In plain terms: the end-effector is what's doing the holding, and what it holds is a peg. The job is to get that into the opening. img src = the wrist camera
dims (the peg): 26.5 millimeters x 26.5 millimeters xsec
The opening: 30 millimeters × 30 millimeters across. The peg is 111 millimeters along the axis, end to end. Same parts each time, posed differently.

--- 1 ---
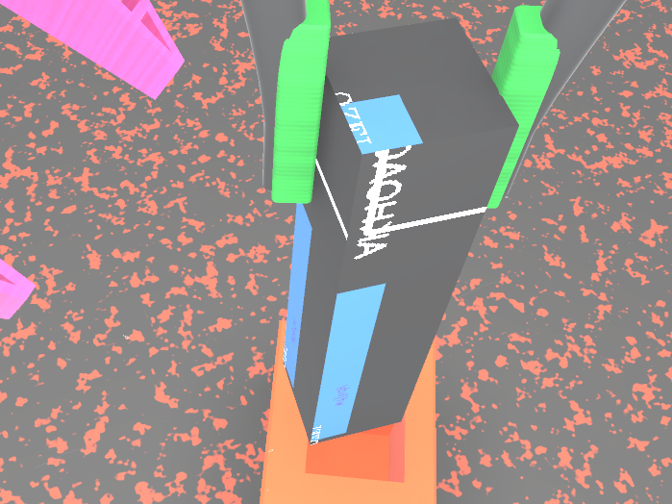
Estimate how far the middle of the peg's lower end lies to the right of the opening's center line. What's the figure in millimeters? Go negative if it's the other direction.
-7.5
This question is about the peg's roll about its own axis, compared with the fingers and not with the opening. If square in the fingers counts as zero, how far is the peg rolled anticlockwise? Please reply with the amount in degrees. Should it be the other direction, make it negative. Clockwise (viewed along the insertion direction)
16
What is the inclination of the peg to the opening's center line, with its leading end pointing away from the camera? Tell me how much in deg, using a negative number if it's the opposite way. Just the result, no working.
0
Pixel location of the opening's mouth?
[356, 432]
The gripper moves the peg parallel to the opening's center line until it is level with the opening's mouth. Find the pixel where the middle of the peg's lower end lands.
[332, 429]
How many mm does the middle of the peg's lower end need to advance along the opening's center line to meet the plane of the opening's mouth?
25.5 mm

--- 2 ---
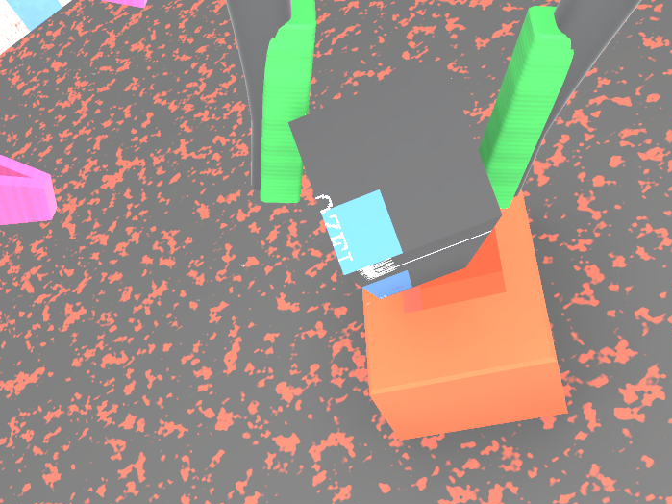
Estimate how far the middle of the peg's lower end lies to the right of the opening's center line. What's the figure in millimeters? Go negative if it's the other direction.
-9.1
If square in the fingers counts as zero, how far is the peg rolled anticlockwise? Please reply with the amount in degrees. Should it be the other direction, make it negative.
21
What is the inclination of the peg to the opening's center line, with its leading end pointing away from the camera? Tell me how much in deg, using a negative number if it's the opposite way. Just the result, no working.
33
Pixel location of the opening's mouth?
[448, 261]
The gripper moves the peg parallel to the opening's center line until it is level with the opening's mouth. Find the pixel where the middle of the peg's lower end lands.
[415, 261]
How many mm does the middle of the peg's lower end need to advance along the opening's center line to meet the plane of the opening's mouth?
10.7 mm

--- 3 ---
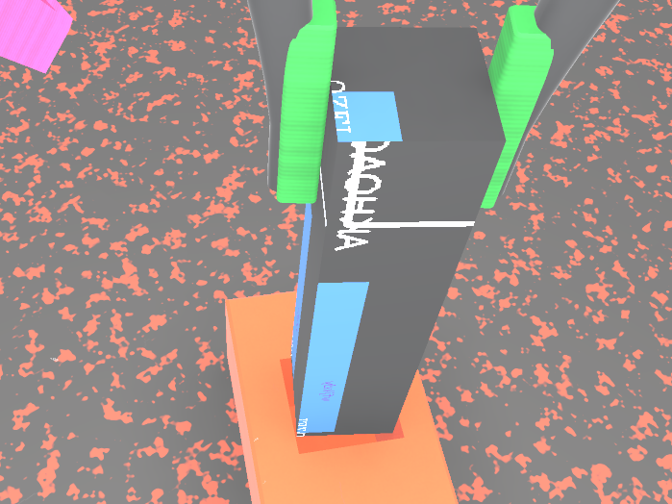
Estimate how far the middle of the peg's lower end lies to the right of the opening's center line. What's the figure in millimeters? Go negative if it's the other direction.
-0.4
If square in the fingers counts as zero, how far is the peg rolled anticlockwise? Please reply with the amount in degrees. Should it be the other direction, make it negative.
3
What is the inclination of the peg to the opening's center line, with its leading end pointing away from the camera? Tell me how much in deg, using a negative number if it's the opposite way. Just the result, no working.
0
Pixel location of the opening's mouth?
[340, 397]
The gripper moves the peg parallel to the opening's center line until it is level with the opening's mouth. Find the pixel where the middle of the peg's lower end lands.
[339, 396]
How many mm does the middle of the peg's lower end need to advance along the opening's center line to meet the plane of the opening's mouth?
2.9 mm

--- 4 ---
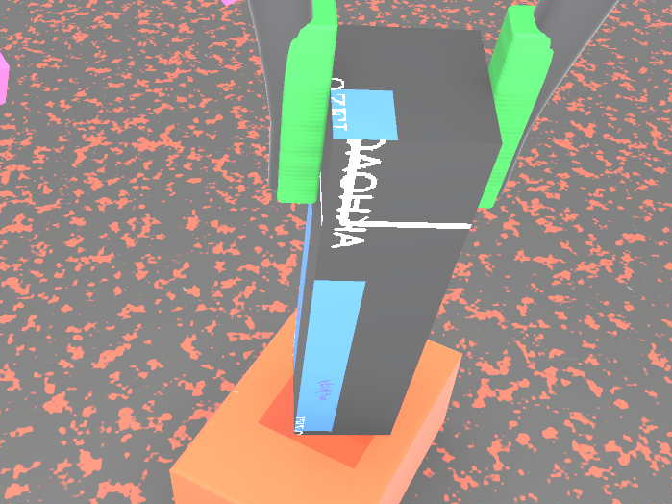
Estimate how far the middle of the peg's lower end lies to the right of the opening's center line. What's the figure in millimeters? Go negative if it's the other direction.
2.3
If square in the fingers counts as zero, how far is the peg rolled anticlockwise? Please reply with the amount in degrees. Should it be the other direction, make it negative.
0
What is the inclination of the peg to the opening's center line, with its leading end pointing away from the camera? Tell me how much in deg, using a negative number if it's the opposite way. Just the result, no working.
11
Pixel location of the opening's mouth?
[330, 407]
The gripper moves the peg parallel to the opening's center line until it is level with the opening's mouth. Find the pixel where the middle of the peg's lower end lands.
[339, 398]
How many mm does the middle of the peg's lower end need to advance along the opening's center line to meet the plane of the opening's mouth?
3.0 mm

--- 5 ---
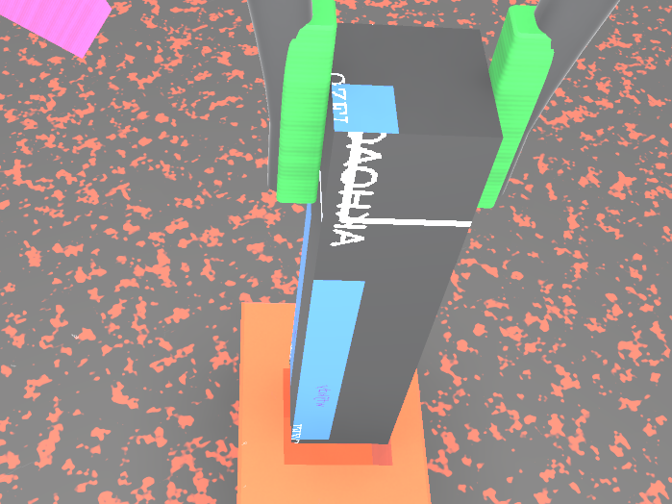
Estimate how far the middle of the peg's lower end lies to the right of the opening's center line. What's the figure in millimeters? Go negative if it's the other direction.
-0.6
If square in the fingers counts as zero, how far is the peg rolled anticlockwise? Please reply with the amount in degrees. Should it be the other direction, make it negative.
0
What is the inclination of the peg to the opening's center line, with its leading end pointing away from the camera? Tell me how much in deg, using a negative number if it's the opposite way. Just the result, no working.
-2
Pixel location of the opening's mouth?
[336, 415]
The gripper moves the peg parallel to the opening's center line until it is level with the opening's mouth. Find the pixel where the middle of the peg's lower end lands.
[335, 408]
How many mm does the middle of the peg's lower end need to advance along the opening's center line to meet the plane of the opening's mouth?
4.7 mm

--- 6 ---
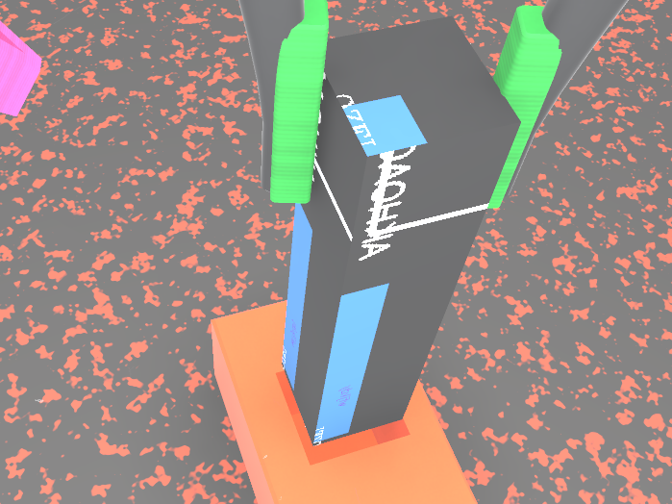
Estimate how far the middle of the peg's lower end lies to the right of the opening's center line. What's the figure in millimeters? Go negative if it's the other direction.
-0.9
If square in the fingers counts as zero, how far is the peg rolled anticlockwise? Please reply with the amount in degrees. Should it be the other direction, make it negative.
18
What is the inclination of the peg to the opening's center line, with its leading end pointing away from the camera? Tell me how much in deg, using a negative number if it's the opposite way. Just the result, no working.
0
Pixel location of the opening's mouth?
[341, 403]
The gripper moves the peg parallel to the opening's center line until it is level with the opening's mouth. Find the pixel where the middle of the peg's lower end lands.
[339, 398]
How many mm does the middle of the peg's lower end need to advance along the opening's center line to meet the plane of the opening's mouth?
4.1 mm

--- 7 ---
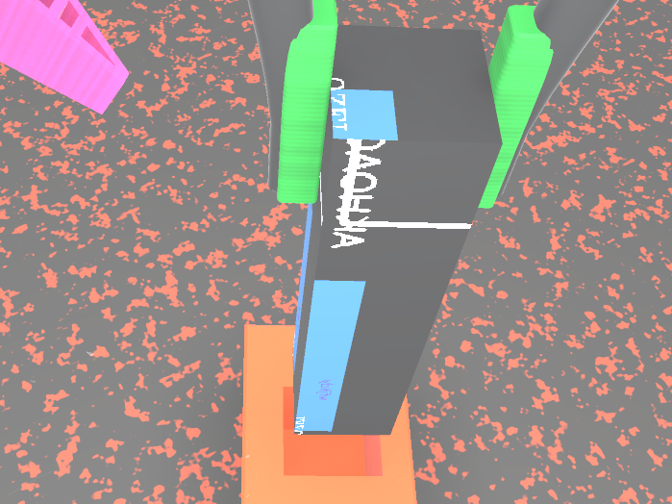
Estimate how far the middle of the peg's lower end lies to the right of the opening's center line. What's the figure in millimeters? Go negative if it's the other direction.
0.0
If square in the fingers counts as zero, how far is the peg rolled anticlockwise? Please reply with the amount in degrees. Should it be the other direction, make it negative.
0
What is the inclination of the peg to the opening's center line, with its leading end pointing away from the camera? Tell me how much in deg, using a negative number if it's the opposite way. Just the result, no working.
0
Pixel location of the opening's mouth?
[331, 430]
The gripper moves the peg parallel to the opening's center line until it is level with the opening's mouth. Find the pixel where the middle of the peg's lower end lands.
[331, 430]
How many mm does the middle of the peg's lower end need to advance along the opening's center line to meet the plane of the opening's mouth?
26.4 mm
